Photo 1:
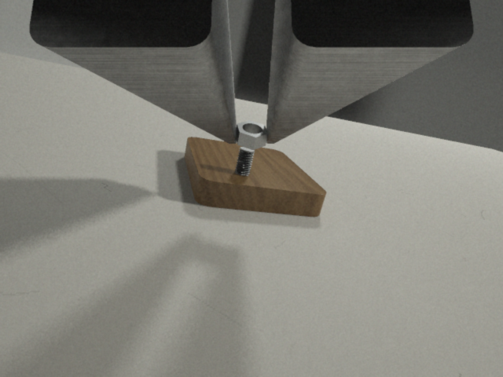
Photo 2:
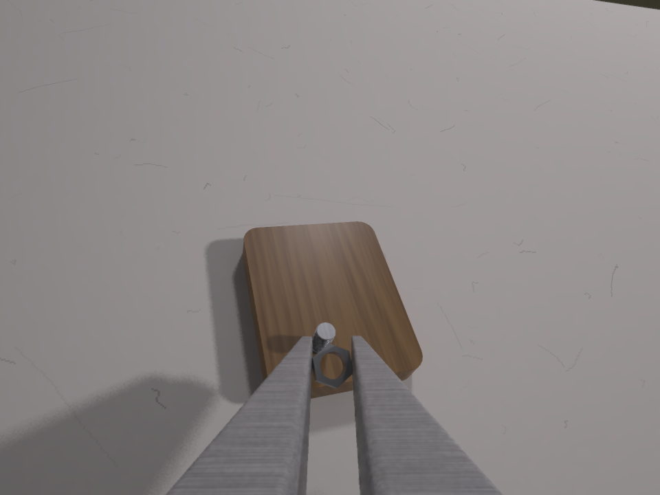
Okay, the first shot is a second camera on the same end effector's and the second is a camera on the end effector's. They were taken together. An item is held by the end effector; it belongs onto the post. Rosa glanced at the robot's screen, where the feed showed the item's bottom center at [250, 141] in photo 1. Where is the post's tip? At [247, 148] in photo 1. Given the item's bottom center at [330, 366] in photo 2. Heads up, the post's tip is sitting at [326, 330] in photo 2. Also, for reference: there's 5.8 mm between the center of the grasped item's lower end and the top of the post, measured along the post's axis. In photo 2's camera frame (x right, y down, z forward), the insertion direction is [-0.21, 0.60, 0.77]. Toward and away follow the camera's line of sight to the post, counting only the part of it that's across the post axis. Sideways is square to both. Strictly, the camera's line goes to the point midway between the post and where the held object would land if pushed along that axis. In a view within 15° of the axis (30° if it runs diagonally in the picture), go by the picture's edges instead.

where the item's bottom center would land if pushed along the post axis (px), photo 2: [325, 374]
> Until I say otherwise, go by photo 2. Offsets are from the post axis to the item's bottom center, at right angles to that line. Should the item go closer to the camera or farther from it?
Farther
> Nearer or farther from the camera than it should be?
nearer
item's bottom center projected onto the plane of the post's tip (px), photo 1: [246, 157]
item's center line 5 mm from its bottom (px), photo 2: [333, 365]
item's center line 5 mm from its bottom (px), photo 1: [252, 128]
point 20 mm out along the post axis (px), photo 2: [341, 295]
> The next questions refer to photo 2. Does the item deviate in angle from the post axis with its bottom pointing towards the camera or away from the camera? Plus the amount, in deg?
away, 17.9 degrees
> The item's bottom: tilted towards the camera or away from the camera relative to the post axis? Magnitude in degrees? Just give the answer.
away, 17.9 degrees
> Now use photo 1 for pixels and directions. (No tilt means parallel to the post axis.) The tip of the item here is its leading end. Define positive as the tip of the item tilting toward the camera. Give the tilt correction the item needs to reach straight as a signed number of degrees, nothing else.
18.6
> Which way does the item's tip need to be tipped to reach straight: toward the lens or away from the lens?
Toward the lens, by 18.6°.
